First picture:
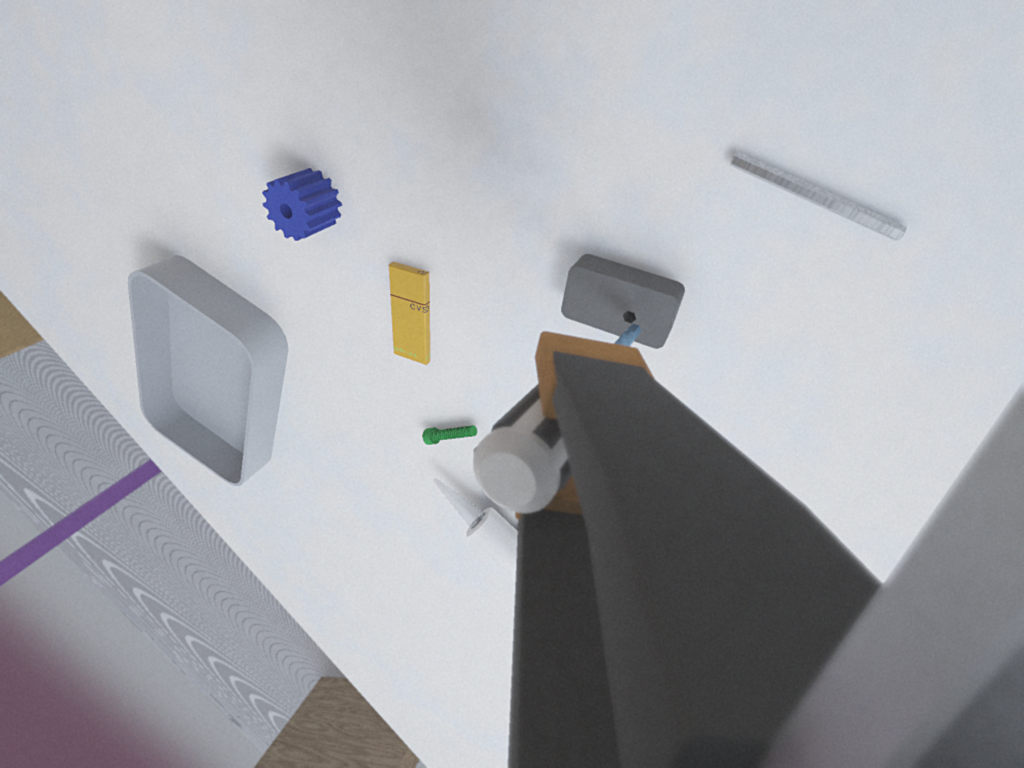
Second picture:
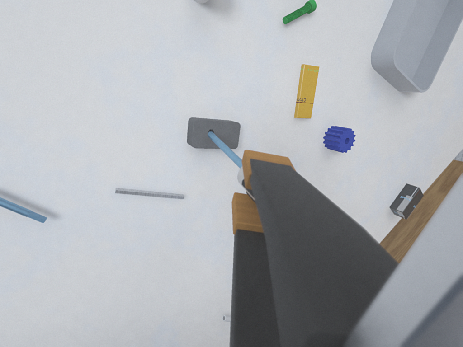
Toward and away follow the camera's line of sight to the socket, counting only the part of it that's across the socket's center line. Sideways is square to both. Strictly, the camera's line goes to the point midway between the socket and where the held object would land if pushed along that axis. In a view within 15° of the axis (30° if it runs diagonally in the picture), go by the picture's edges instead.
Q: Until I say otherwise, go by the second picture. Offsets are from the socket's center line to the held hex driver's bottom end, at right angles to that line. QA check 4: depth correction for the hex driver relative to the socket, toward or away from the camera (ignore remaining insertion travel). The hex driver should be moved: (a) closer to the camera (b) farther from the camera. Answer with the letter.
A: b
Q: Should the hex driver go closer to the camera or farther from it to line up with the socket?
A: Farther
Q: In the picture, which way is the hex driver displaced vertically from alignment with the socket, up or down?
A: Down
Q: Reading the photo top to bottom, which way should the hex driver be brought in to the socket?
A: Toward the top
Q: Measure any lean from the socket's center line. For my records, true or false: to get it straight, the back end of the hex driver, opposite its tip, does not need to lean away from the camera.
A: True
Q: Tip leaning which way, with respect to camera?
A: Toward the camera.
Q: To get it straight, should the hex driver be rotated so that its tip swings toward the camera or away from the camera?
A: Away from the camera
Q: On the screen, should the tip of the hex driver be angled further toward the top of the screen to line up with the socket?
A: No
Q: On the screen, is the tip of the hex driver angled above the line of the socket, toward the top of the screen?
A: Yes
